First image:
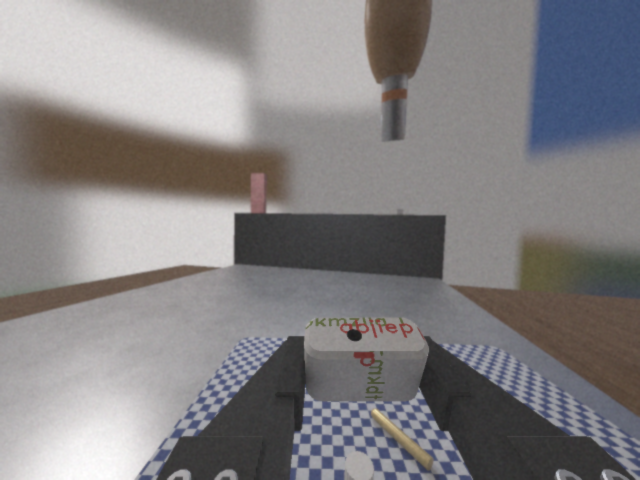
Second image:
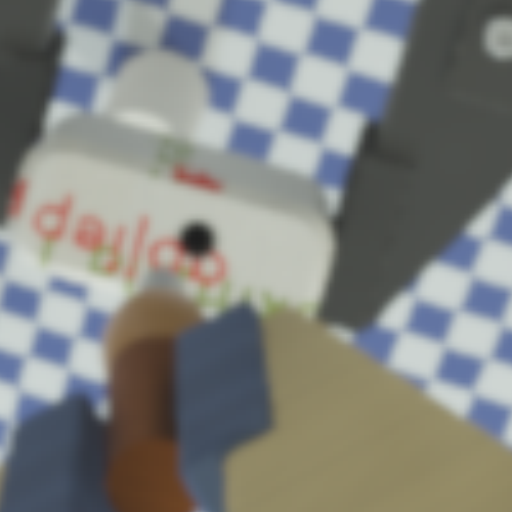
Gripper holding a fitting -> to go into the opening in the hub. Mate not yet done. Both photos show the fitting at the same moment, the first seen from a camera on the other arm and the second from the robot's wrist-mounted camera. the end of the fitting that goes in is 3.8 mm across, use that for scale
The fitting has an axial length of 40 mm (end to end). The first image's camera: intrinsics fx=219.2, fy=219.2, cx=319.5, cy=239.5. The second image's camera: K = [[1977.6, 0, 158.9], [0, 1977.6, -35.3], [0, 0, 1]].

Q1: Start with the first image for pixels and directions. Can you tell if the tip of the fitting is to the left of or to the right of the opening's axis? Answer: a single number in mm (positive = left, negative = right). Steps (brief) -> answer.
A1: Tip at (392, 140), opening at (354, 335)
Gap along the axis ≈ 52.1 mm
Pushed straight in, it lands at (366, 358)
Its miss has a component of 14.0 px right
Scale that way ≈ 3.7 px/mm
Offset = 14.0 / 3.7 = 3.8 mm
So: -3.8
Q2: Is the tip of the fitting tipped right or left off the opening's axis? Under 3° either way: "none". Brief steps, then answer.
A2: Tip at (392, 140)
10 mm back along its center line: (395, 67)
If it were straight, that would be at (401, 66)
The difference has a component of 6.6 px left
At about 7.07 px/mm, that's 6.6 / 7.07 = 0.9 mm
Its back end leans asin(0.9 / 10) = 5° that way, so its tip points right
So: Right
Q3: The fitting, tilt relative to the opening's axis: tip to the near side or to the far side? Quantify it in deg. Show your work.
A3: Tip at (392, 140)
10 mm back along its center line: (395, 67)
If it were straight, that would be at (401, 66)
The difference has a component of 0.4 px to the far side
At about 2.11 px/mm, that's 0.4 / 2.11 = 0.2 mm
Its back end leans asin(0.2 / 10) = 1° that way, so its tip points to the near side
So: Near side, 1°
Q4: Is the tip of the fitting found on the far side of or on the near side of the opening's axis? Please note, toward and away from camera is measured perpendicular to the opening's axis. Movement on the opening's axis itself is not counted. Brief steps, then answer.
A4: The first image: tip at (392, 140), opening at (354, 335)
The second image: tip at (161, 287), opening at (197, 239)
Let g be the gap along the axis, d the offset away from the first image's camera, and s the offset to the right in the first image
s ≈ 3.8 mm
In the first image it looks 30.6 mm out along the axis: 0.69 g + 0.73 d - 0.03 s = 30.6
In the second image it looks 4.7 mm out along the axis: 0.23 g + 0.94 d - 0.25 s = 4.7
Solving: g = 51.5 mm, d = -6.6 mm
So: Near side
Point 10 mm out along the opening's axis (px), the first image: (356, 308)
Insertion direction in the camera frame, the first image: [0.00, 0.91, 0.41]
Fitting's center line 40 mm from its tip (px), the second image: (155, 483)
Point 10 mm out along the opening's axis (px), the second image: (191, 261)
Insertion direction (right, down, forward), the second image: [0.08, -0.09, 0.99]
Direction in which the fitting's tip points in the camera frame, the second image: [0.01, -0.15, 0.99]
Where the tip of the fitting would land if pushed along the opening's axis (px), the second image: (198, 169)
